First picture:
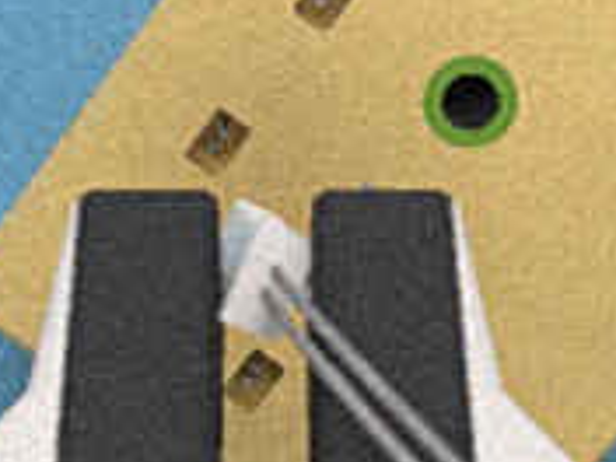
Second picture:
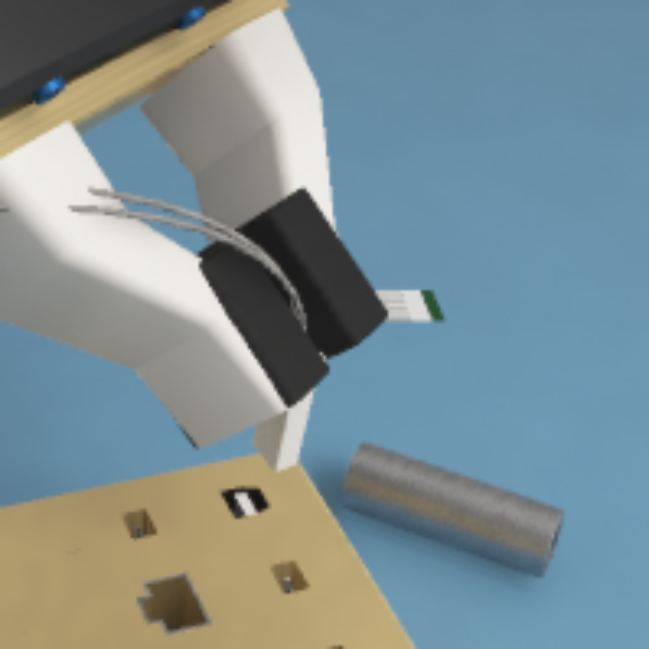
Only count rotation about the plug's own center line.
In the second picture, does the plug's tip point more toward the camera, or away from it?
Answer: Away
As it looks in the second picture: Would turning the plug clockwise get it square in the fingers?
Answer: No
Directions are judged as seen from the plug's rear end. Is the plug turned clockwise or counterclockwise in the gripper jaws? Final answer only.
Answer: Clockwise
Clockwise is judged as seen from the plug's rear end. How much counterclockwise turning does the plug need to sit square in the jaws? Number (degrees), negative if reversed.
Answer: 24
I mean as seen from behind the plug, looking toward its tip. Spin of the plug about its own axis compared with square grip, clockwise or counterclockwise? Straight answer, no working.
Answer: Clockwise
